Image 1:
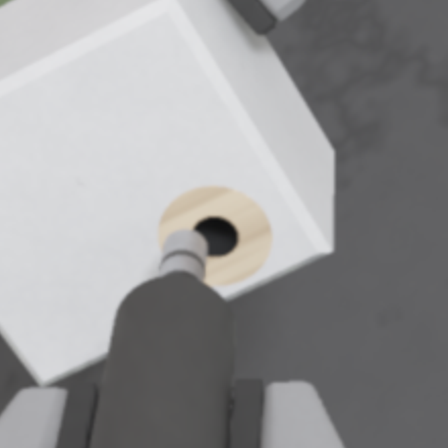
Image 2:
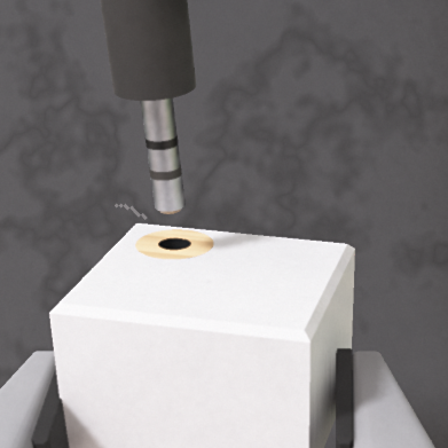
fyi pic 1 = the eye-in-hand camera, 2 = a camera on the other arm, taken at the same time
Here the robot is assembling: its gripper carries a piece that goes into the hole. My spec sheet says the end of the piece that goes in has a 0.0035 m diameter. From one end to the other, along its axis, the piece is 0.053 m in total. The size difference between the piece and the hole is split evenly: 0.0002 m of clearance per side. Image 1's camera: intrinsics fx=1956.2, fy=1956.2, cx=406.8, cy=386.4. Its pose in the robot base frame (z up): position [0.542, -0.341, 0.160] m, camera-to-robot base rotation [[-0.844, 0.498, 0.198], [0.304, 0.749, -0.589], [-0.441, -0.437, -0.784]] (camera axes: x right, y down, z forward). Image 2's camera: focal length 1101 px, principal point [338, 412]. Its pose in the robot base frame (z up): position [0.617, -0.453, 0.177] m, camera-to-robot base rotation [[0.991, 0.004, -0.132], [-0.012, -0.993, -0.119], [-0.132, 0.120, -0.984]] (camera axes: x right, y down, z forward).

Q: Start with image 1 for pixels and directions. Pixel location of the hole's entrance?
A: [215, 236]
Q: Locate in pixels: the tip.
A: [185, 246]
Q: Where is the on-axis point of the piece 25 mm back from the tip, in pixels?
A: [165, 406]
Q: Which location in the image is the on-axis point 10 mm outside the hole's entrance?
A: [207, 300]
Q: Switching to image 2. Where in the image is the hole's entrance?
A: [174, 244]
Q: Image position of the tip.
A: [170, 209]
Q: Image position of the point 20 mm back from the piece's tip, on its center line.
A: [147, 30]
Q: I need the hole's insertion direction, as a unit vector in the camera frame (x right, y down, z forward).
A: [-0.02, 0.86, 0.52]
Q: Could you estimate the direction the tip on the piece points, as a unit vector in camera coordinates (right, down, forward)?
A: [0.03, 0.83, 0.55]
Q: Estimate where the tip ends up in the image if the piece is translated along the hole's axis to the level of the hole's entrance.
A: [173, 253]
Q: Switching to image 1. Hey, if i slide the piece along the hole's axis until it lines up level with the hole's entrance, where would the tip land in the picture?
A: [190, 213]
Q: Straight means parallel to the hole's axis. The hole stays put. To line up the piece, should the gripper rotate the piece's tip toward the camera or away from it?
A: Rotate the tip 4° toward the camera.
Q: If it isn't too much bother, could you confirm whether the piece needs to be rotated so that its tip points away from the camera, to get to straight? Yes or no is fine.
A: No
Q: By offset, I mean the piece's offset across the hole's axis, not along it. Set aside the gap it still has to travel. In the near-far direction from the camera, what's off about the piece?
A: It's too near the camera.
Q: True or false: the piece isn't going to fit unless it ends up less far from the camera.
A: False
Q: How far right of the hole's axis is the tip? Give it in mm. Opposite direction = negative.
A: -2.2
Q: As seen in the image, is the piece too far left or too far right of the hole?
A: Too far left
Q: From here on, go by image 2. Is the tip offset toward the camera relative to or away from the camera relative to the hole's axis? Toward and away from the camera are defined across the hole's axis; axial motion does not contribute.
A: toward
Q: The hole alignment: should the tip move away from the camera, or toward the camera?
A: away
